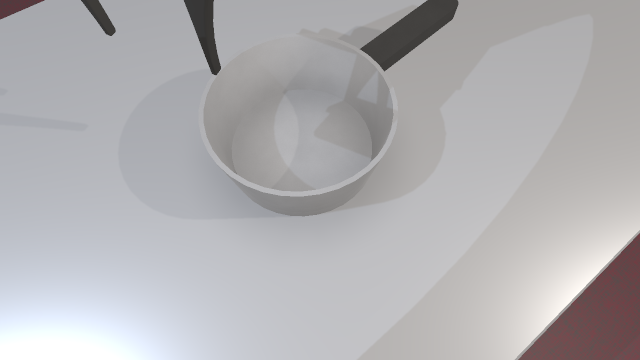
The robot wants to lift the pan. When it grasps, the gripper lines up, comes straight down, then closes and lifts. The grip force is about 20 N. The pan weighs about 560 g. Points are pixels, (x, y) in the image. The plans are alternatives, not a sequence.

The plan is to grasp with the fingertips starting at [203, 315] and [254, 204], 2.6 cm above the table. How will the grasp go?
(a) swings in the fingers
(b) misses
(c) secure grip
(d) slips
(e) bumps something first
e

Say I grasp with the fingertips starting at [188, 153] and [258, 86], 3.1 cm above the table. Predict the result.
It swings in the fingers, since they grip too far from its center of mass.

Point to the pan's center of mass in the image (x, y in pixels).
[306, 128]
